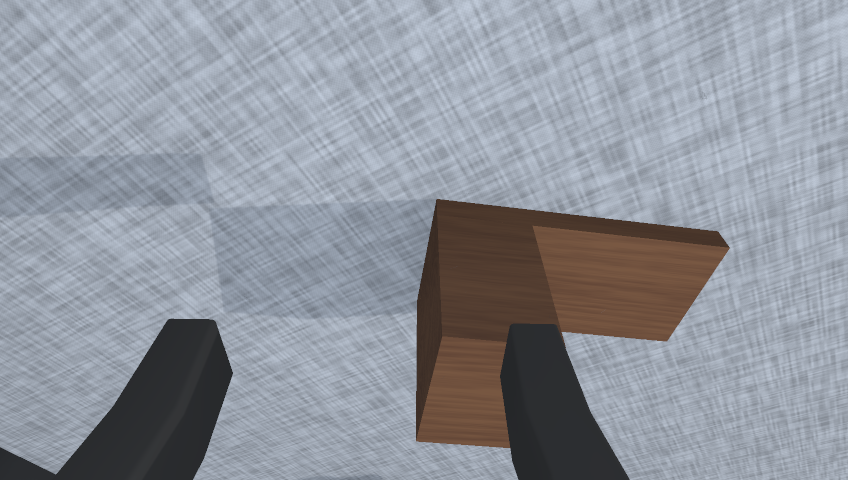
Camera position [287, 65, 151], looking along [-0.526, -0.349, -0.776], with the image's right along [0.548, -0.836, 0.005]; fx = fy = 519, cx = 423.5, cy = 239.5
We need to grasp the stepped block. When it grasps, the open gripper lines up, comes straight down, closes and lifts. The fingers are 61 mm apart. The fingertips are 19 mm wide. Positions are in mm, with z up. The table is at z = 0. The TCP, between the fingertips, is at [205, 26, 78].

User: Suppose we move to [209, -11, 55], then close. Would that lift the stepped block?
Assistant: Yes

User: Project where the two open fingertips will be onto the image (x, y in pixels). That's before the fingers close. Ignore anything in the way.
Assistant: [388, 320] and [609, 323]

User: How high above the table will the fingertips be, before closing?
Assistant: 55 mm
